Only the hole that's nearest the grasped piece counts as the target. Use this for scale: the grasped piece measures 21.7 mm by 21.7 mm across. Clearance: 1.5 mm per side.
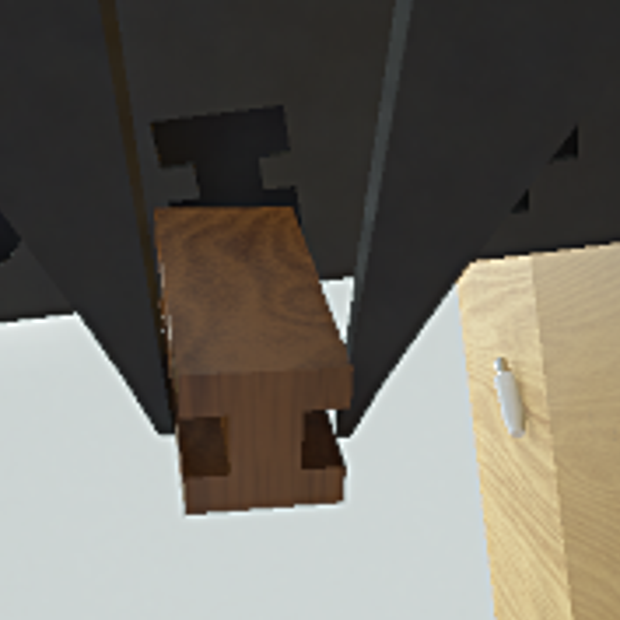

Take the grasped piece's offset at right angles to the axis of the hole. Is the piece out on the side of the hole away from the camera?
Yes

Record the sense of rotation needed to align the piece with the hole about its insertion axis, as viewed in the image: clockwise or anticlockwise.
anticlockwise

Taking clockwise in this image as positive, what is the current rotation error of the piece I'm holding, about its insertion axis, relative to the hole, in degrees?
+10°

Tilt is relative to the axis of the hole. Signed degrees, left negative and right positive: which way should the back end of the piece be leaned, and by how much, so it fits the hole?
-7°

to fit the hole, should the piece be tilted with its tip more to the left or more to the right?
right

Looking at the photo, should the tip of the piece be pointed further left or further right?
It should be pointed further right.

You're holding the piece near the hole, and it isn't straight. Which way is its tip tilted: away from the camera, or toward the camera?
away

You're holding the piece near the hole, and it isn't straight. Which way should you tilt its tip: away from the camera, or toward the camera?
toward

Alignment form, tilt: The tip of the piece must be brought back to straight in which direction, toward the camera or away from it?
The tip must be brought back 2° toward the camera.
